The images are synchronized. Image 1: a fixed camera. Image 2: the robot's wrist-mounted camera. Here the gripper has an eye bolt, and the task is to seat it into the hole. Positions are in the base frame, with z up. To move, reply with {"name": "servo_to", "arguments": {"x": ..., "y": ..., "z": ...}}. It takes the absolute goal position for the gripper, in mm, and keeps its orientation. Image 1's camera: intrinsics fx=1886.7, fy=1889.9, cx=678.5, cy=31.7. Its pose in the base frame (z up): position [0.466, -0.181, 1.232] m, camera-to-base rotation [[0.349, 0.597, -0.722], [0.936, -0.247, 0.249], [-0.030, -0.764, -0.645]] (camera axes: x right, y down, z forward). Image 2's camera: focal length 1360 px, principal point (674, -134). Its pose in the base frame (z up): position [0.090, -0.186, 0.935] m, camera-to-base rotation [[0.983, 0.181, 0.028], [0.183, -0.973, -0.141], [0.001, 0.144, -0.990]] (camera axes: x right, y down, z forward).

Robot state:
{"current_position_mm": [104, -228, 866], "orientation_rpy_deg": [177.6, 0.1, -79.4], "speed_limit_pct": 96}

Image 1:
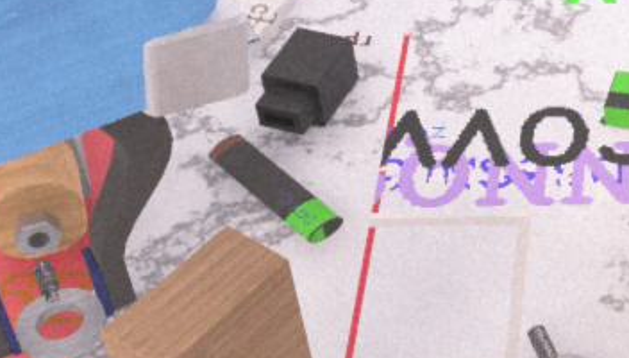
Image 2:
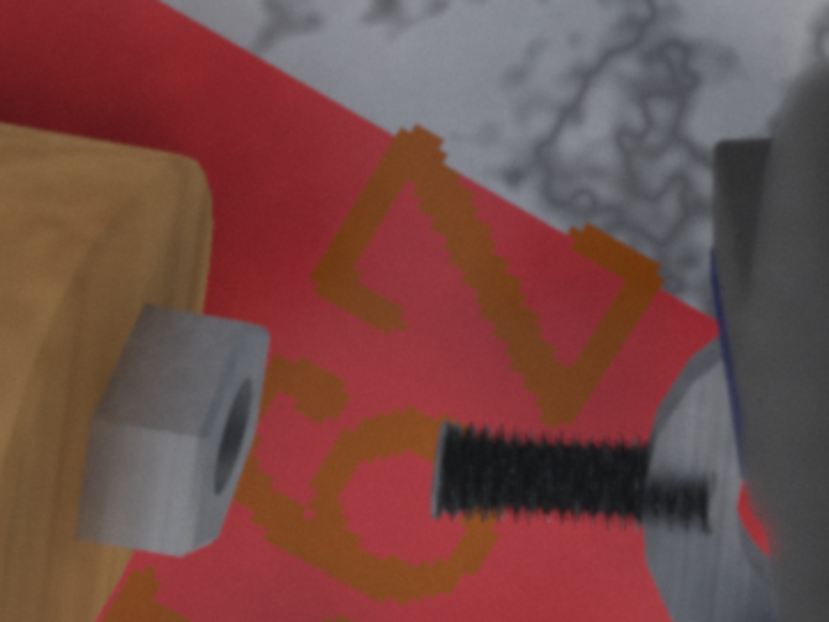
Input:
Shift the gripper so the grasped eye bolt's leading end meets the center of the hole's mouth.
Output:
{"name": "servo_to", "arguments": {"x": 93, "y": -228, "z": 866}}
